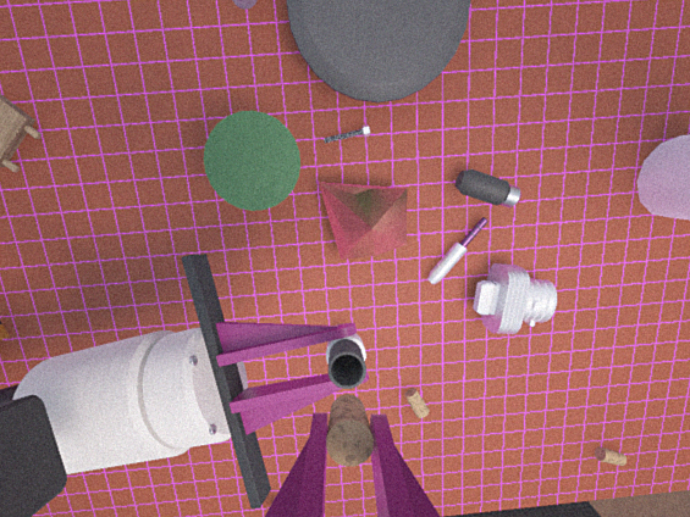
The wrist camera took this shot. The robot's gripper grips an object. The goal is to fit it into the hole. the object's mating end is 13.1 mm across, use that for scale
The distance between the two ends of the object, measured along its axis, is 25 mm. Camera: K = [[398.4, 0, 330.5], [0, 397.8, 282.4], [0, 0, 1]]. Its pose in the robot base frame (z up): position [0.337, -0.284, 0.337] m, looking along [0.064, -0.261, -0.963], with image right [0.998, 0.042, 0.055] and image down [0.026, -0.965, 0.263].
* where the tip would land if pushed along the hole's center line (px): x=346, y=388
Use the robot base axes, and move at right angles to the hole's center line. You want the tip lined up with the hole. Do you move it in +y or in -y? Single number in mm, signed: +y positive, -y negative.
8
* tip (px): x=347, y=410
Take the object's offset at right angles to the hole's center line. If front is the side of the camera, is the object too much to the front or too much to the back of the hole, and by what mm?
Too much to the back, 8 mm.
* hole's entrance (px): x=347, y=370
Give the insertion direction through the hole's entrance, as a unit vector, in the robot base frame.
[0.08, -0.21, -0.97]
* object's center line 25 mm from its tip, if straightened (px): x=349, y=442
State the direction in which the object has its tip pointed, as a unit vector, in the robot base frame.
[0.08, -0.21, -0.97]
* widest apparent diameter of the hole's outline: 32 px
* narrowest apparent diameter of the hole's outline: 31 px
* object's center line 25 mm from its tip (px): x=349, y=442
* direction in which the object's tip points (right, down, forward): [0.02, -0.05, 1.00]
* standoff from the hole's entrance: 25 mm
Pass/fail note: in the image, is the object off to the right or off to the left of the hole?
Off to the left
